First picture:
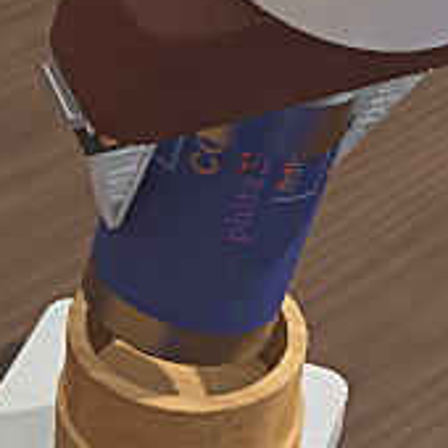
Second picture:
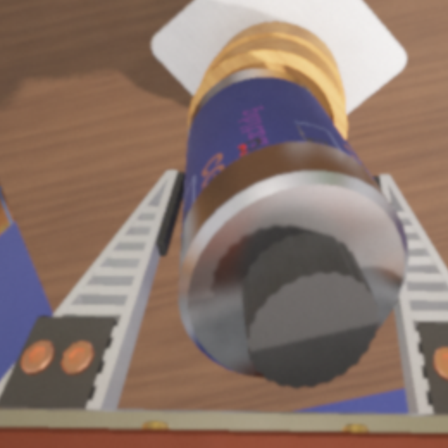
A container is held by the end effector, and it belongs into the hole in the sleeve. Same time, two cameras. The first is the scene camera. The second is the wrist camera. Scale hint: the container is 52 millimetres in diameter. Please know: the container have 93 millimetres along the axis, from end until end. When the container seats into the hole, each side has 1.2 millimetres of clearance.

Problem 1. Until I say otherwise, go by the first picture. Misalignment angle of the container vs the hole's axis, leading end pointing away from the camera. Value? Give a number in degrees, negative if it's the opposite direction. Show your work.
If it were straight, the container would be seen about 49° from end-on
It's seen about 56° from end-on
Its rear end leans 56 - 49 = 7° further from the camera, so its leading end points nearer to the camera
Answer: -7
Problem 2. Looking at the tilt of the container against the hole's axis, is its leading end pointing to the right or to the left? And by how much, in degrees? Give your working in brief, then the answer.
Leading end at (175, 308)
50 mm back along its center line: (228, 150)
If it were straight, that would be at (188, 155)
The difference has a component of 38.9 px to the right
At about 4.0 px/mm, that's 38.9 / 4.0 = 9.7 mm
Its rear end leans asin(9.7 / 50) = 11° that way, so its leading end points to the left
Answer: 11 deg left
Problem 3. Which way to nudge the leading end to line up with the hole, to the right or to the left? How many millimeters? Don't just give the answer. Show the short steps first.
Leading end at (175, 308), hole at (187, 326)
Gap along the axis ≈ 6.5 mm
Pushed straight in, it lands at (173, 327)
Its miss has a component of 13.2 px to the left
Scale that way ≈ 3.76 px/mm
Offset = 13.2 / 3.76 = 3.5 mm
Answer: 3.5 mm right
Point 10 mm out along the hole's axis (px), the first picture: (189, 297)
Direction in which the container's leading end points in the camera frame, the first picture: [-0.26, 0.85, 0.45]
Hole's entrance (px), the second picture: (267, 127)
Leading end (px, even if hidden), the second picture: (257, 131)
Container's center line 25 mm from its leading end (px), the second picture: (266, 162)
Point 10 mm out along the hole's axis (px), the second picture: (265, 138)
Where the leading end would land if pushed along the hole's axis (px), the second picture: (258, 124)
